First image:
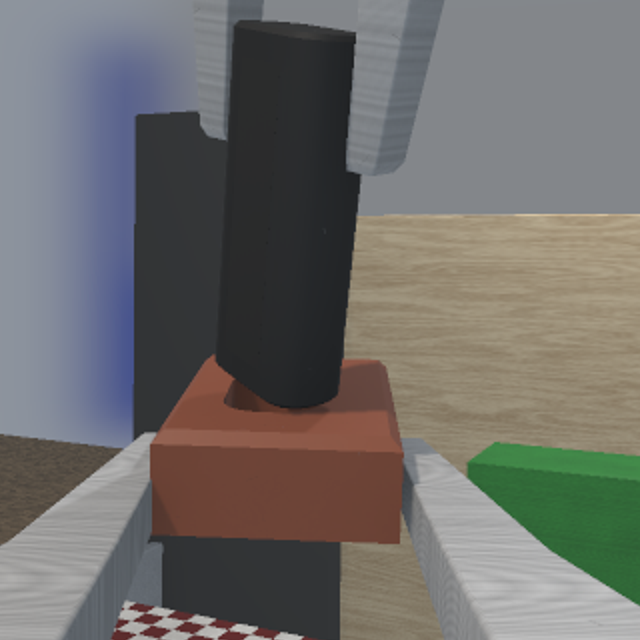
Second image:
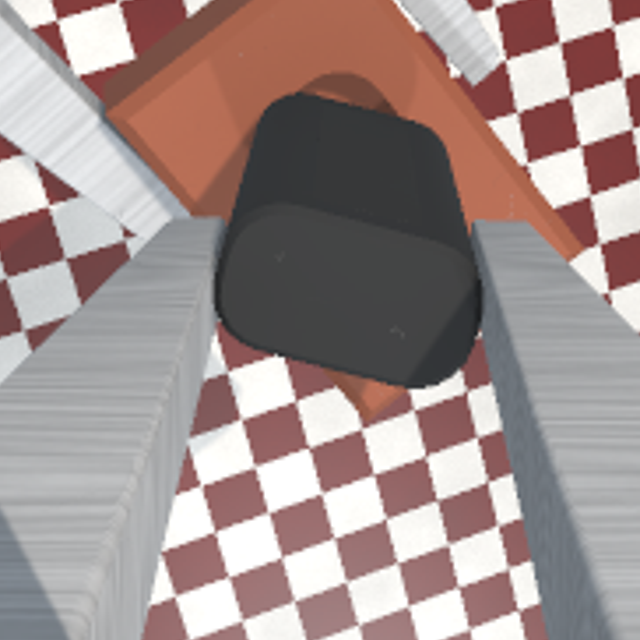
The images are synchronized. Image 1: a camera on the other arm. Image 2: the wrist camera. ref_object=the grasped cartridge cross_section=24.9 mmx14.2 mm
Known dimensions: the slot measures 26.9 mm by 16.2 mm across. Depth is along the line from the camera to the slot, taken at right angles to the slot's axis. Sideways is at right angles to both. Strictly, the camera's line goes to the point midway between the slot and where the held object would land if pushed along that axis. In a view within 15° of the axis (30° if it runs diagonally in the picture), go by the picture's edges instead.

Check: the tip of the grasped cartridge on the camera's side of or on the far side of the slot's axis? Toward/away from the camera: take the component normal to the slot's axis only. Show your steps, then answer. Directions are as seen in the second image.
The second image: tip at (349, 159), slot at (360, 168)
The first image: tip at (274, 378), slot at (274, 391)
Let g be the gap along the axis, d the offset away from the second image's camera, and s the offset to the right in the second image
s ≈ -0.8 mm
In the second image it looks -1.6 mm out along the axis: 0.36 g + 0.93 d = -1.6
In the first image it looks 2.1 mm out along the axis: 0.97 g + 0.24 d + 0.06 s = 2.1
Solving: g = 2.9 mm, d = -2.9 mm
Final answer: camera's side
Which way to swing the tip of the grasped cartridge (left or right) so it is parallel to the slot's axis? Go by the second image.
left
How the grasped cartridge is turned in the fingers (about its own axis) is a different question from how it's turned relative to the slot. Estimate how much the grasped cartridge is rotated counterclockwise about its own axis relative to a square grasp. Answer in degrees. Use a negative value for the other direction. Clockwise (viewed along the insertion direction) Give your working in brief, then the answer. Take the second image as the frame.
Across its tip, its midline runs from (260, 136) to (438, 183)
Square in the fingers, that would run from (257, 159) to (441, 160)
So it's rolled about 15° clockwise
Final answer: -15
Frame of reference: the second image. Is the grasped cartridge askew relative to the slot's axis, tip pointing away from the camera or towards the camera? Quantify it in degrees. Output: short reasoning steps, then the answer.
Tip at (349, 159)
50 mm back along its center line: (348, 275)
If it were straight, that would be at (432, 322)
The difference has a component of 76.9 px towards the camera
At about 9.52 px/mm, that's 76.9 / 9.52 = 8.1 mm
Its rear end leans asin(8.1 / 50) = 9° that way, so its tip points away from the camera
Final answer: away, 9°
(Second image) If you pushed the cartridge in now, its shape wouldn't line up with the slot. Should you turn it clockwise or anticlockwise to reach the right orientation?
Turn it clockwise.
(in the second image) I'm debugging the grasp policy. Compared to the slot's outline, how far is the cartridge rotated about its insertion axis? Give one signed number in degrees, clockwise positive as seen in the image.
-38°
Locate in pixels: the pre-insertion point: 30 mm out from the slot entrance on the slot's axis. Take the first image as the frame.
(277, 218)
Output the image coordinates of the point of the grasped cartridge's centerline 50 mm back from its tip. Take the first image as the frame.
(298, 79)
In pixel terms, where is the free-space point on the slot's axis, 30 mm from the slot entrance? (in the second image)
(405, 254)
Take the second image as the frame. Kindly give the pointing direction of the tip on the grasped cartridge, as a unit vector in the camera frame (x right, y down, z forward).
[-0.02, -0.10, 0.99]
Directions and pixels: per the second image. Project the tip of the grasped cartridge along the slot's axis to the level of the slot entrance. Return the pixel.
(346, 152)
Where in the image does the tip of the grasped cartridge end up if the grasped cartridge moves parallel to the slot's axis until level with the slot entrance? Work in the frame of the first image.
(274, 395)
